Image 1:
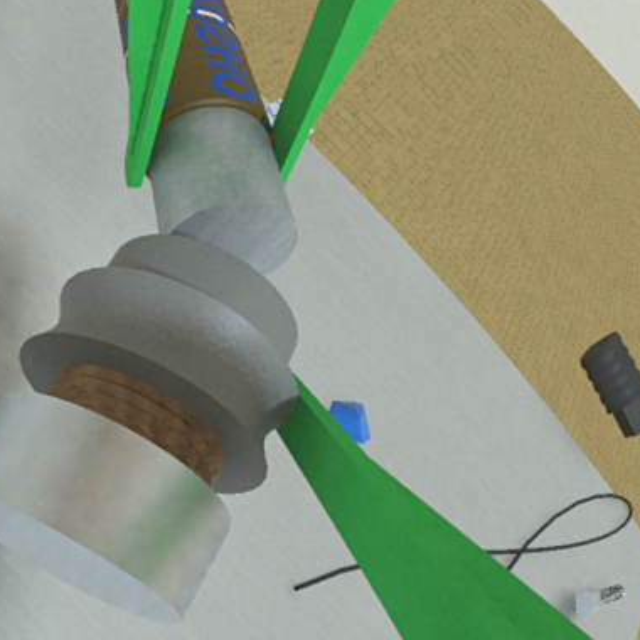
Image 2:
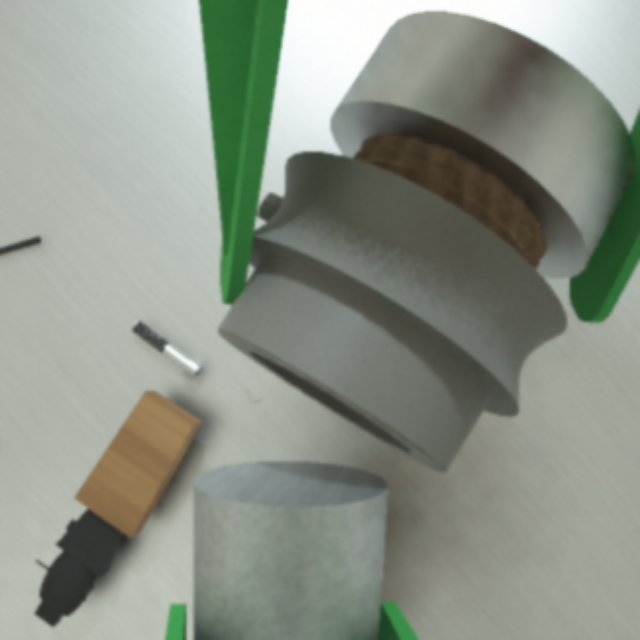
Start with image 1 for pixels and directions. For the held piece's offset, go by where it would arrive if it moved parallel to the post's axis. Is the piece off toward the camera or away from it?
away

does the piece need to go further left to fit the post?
no

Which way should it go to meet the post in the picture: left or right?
Right

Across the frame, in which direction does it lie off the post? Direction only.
left

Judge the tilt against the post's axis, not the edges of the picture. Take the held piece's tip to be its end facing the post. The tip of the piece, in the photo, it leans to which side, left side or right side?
right
